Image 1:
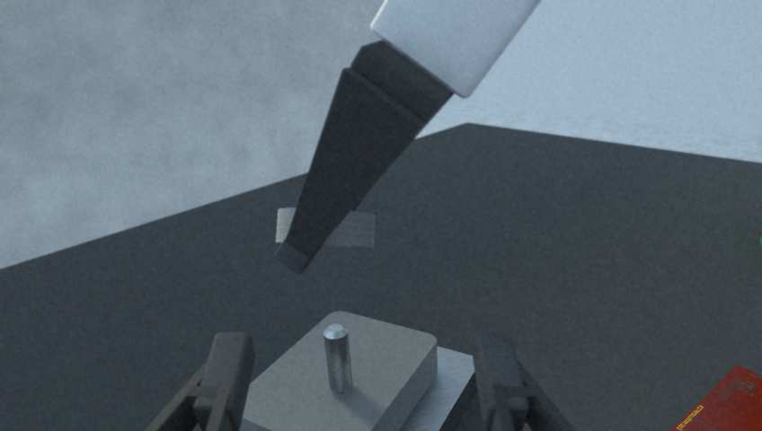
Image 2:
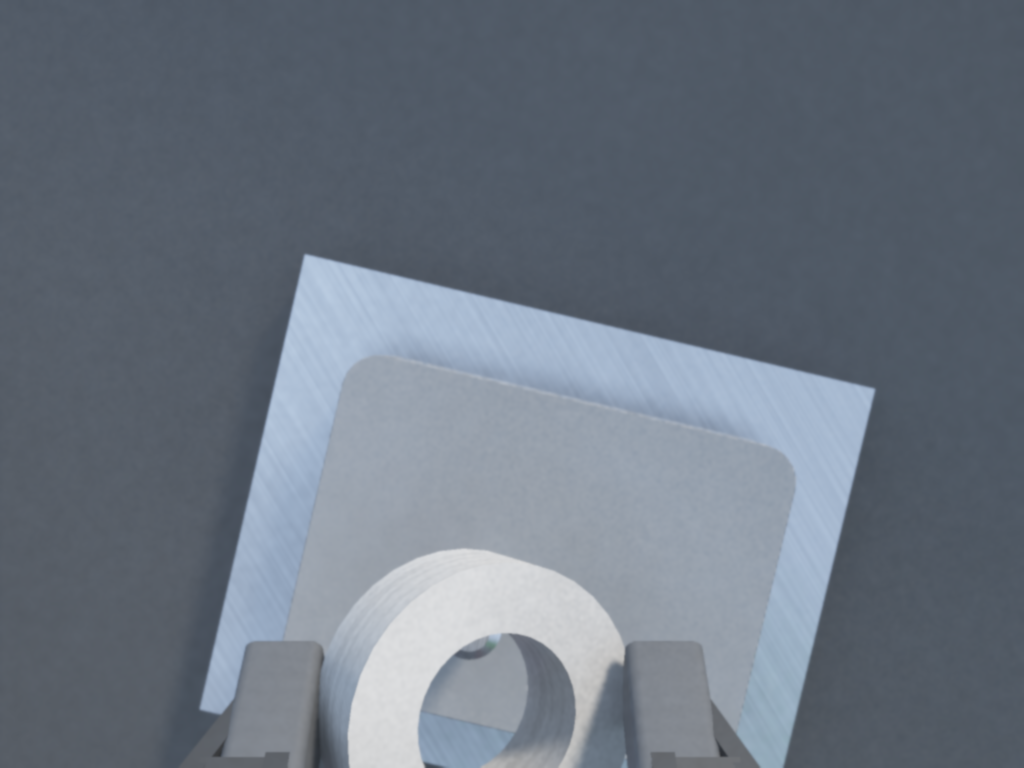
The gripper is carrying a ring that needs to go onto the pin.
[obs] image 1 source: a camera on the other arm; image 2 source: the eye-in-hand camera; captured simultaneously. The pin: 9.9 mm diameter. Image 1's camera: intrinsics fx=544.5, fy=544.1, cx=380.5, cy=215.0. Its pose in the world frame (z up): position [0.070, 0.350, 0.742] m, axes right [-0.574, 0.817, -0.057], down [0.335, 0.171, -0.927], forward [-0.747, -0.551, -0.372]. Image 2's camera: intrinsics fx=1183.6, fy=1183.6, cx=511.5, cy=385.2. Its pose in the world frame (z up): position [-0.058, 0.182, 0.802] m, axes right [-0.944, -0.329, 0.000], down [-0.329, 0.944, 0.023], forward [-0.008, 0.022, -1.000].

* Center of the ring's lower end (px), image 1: [325, 245]
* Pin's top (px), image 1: [335, 328]
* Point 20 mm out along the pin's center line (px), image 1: [330, 283]
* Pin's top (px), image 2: [469, 630]
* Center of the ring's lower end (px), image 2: [455, 695]
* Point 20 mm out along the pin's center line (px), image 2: [464, 664]
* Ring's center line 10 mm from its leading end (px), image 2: [490, 715]
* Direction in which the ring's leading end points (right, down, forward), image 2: [-0.45, 0.00, 0.90]
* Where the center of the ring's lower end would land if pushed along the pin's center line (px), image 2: [466, 627]
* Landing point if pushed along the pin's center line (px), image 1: [333, 328]

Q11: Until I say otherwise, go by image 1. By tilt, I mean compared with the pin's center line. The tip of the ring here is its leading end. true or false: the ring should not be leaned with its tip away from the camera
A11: false

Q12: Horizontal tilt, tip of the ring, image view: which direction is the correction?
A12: Right

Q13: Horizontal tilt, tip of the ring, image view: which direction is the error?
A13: Left

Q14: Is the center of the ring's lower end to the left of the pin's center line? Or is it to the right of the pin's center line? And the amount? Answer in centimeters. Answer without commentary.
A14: Left, 0.06 cm
